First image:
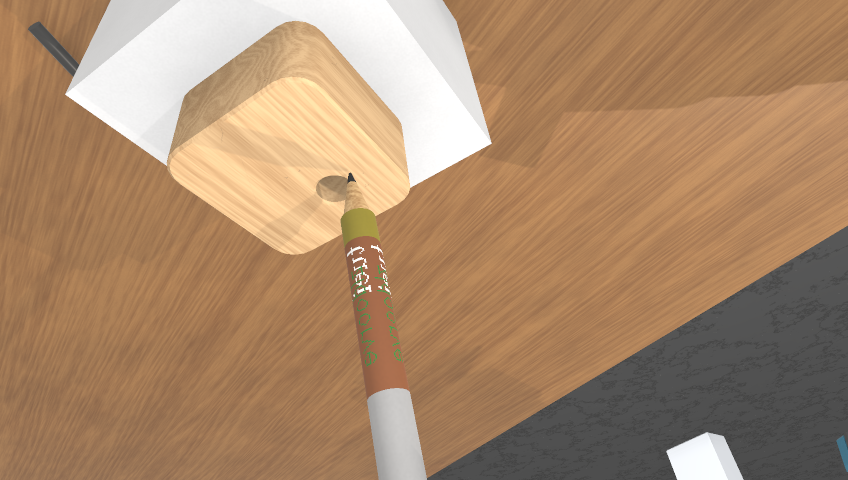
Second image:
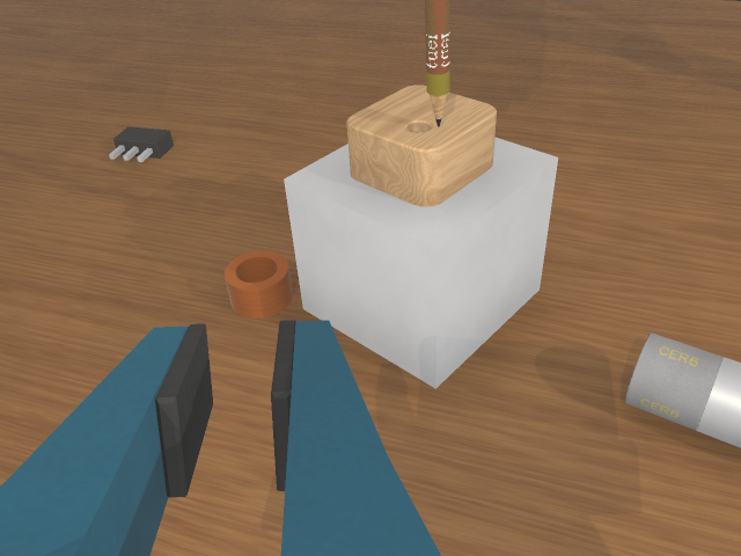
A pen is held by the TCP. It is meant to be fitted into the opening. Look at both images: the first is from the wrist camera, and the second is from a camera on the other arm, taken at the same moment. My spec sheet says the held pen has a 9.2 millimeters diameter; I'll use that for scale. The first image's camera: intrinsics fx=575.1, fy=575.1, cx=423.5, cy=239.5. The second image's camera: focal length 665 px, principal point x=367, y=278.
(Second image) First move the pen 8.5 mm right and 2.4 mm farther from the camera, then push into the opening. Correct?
No. That move goes the wrong way. Tilt the pen's tail end 6° farther from the camera, pivoting on its leading end. Shift the pen 8.5 mm left and 2.4 mm farther from the camera. Then push it straight in.
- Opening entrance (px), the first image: x=334, y=191
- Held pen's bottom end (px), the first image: x=350, y=173
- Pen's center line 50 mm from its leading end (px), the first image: x=377, y=330
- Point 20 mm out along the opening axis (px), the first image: x=335, y=243
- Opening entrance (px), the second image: x=418, y=126
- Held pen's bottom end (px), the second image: x=438, y=126
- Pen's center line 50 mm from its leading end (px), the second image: x=437, y=8
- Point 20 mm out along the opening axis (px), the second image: x=418, y=81
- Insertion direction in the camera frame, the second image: [0.05, 0.78, 0.62]
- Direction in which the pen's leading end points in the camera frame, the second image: [0.08, 0.71, 0.70]
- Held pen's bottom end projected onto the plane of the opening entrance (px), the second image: x=438, y=128
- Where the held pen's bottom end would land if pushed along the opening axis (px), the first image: x=350, y=171

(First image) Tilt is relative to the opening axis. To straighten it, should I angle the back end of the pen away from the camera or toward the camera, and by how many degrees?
Toward the camera, 3 degrees
